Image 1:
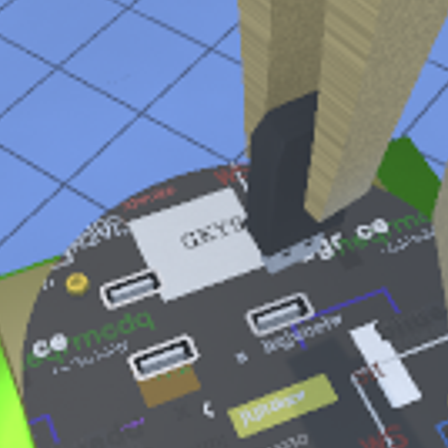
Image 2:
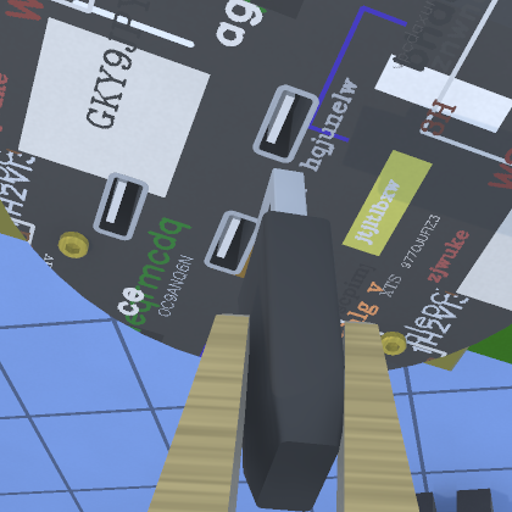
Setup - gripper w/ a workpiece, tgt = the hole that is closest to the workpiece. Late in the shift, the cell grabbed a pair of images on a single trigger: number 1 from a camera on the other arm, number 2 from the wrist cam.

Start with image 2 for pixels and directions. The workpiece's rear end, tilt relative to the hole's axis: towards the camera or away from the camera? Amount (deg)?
away, 1 degree
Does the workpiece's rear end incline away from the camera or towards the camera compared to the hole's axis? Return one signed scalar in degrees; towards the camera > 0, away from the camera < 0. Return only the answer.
-1
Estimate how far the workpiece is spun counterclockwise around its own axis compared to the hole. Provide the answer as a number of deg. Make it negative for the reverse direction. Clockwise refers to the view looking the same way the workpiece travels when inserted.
6
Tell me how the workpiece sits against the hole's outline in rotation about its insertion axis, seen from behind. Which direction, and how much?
Counterclockwise, 6 degrees
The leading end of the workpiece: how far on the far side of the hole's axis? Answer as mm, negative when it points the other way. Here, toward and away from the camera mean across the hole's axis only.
-2.2
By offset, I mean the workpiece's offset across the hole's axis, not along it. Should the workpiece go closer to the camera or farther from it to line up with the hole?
Farther
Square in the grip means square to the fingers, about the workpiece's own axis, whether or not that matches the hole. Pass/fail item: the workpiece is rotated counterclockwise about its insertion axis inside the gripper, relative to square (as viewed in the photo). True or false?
False
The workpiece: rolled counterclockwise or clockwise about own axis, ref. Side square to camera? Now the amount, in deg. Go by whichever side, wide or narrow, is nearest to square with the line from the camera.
clockwise, 16 degrees
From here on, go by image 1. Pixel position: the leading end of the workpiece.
(290, 254)
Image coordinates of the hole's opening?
(280, 314)
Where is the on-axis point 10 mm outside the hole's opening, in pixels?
(280, 287)
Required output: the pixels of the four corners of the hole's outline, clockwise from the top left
(249, 315), (301, 296), (310, 313), (258, 332)
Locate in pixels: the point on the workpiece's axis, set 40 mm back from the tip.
(305, 139)
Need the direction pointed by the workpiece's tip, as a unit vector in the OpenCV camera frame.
[-0.02, 0.54, 0.84]
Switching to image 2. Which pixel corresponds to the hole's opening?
(285, 124)
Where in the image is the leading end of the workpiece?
(278, 200)
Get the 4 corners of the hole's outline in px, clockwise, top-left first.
(283, 89), (313, 99), (286, 158), (257, 148)
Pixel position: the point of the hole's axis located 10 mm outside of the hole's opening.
(279, 165)
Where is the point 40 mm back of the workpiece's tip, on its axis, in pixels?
(293, 423)
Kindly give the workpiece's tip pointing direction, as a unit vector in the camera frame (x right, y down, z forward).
[-0.08, -0.78, 0.62]
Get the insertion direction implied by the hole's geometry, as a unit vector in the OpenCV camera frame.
[0.05, -0.76, 0.65]
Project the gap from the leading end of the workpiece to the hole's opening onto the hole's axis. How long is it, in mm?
20.4 mm
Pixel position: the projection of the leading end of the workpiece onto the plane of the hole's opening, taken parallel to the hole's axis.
(290, 114)
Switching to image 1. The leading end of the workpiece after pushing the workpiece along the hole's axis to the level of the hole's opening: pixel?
(289, 310)
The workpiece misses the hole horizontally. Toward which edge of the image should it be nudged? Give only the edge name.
left
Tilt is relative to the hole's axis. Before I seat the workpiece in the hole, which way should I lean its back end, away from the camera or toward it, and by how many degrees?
Away from the camera, by 7 degrees.
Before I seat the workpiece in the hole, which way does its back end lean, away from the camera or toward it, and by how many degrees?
Toward the camera, by 7 degrees.
